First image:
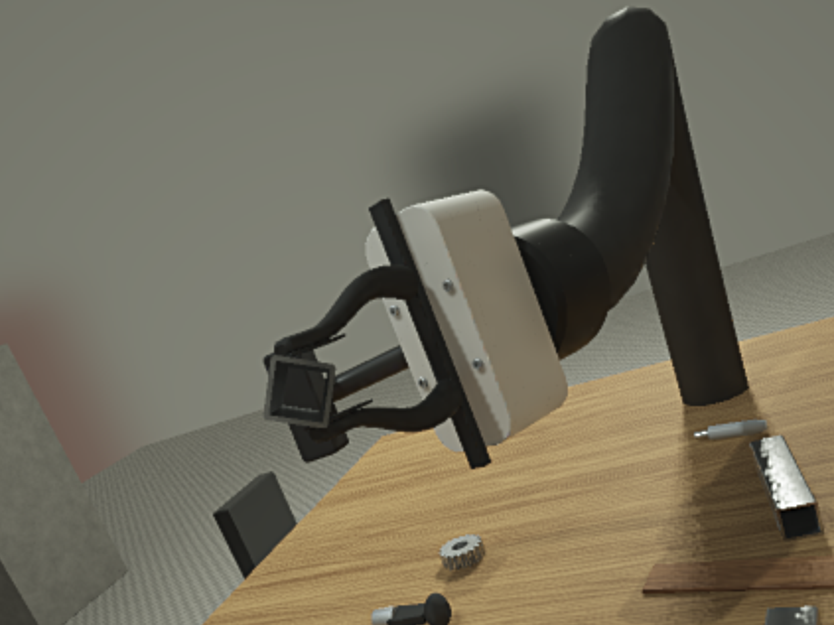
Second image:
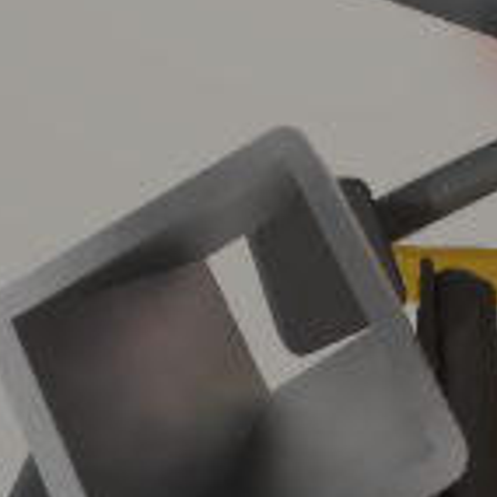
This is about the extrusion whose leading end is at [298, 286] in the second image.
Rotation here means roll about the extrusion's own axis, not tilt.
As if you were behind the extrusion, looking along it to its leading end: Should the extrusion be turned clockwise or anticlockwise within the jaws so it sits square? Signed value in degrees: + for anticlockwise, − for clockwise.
-31
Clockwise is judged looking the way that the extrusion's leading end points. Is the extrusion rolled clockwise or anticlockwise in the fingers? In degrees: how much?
31° anticlockwise
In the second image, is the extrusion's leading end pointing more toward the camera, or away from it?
Away
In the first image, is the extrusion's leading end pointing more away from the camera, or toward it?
Toward
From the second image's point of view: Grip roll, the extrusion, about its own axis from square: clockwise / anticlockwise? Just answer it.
Anticlockwise
